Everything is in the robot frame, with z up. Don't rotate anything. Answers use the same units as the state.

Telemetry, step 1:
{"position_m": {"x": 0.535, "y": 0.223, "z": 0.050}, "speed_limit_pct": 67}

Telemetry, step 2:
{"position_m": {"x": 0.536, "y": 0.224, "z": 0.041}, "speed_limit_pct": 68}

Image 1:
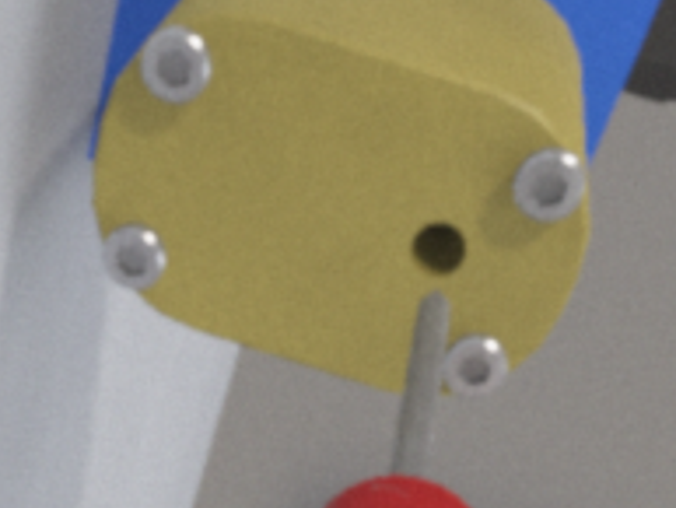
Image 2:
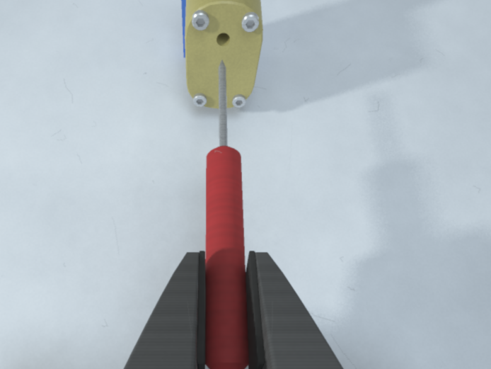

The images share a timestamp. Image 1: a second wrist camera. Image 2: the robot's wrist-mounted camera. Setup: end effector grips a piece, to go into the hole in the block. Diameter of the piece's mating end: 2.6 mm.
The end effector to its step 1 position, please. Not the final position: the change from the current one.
{"x": -0.001, "y": -0.001, "z": 0.009}

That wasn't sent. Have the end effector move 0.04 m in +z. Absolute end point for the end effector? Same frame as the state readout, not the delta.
{"x": 0.536, "y": 0.224, "z": 0.081}
